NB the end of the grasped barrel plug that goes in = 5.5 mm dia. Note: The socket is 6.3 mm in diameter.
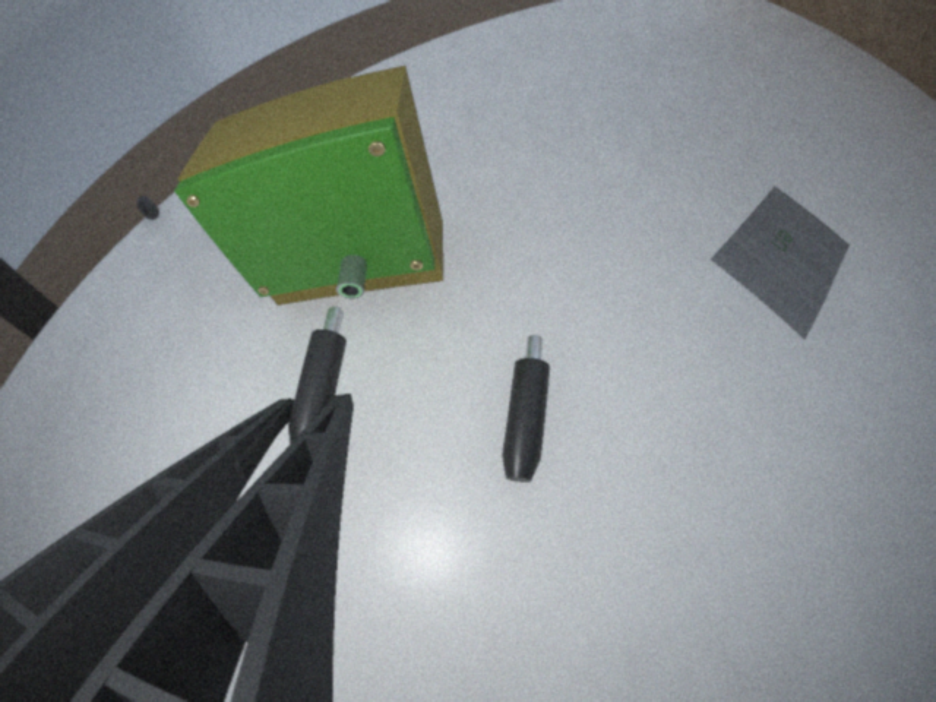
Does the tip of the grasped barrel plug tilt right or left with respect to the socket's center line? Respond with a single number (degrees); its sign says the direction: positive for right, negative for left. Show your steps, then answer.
Tip at (336, 309)
30 mm back along its center line: (315, 394)
If it were straight, that would be at (326, 393)
The difference has a component of 10.9 px left
At about 3.3 px/mm, that's 10.9 / 3.3 = 3.3 mm
Its rear end leans asin(3.3 / 30) = 6° that way, so its tip points right
Final answer: +6
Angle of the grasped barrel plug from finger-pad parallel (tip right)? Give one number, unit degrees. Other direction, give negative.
+7
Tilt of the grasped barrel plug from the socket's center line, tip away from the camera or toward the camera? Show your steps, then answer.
If it were straight, the grasped barrel plug would be seen about 57° from end-on
It's seen about 60° from end-on
Its rear end leans 60 - 57 = 3° away from the camera, so its tip points toward the camera
Final answer: Toward
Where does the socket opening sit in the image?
(350, 290)
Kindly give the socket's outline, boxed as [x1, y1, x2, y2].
[341, 285, 359, 296]
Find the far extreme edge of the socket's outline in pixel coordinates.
(349, 296)
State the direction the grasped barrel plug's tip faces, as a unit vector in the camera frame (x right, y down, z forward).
[0.07, -0.89, 0.46]
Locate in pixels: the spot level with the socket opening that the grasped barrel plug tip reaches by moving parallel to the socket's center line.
(339, 291)
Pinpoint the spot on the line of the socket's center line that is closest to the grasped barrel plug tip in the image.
(347, 309)
